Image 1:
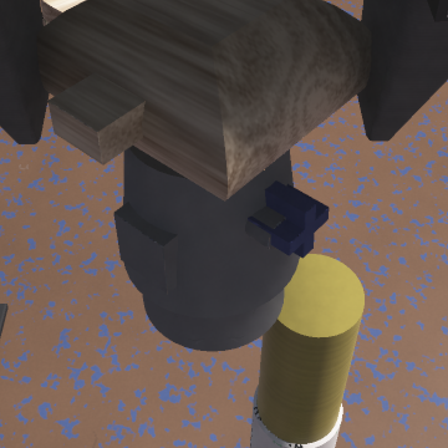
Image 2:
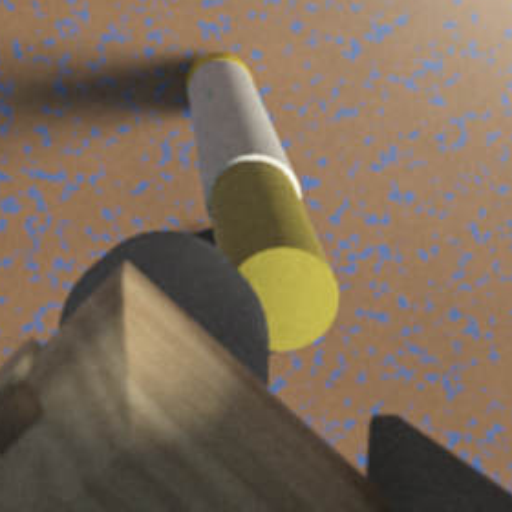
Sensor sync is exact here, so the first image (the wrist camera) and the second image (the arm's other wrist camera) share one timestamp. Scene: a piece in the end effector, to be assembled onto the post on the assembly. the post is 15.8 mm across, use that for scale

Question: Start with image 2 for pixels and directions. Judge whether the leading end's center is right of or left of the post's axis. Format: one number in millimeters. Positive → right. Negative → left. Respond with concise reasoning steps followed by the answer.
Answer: Leading end at (164, 308), post at (282, 300)
Gap along the axis ≈ 1.3 mm
Pushed straight on, it lands at (164, 303)
Its miss has a component of 116.8 px left
Scale that way ≈ 7.14 px/mm
Offset = 116.8 / 7.14 = 16.4 mm
Answer: -16.4

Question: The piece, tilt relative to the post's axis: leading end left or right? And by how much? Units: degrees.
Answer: right, 1°

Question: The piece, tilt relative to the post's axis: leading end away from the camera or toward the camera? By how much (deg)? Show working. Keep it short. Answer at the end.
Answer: Leading end at (164, 308)
30 mm back along its center line: (159, 419)
If it were straight, that would be at (168, 444)
The difference has a component of 25.3 px toward the camera
At about 8.31 px/mm, that's 25.3 / 8.31 = 3.0 mm
Its rear end leans asin(3.0 / 30) = 6° that way, so its leading end points away from the camera
Answer: away, 6°
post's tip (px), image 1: (315, 293)
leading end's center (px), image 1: (213, 292)
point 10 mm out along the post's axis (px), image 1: (321, 256)
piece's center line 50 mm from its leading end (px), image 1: (200, 27)
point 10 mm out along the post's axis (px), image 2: (293, 336)
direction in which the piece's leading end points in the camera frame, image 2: [0.03, -0.14, 0.99]
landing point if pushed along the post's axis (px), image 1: (213, 297)

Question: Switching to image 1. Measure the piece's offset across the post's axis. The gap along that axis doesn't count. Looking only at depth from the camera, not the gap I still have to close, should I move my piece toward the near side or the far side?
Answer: Toward the far side.

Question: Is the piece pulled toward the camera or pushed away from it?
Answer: pulled

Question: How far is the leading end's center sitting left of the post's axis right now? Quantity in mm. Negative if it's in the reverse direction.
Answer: 16.3
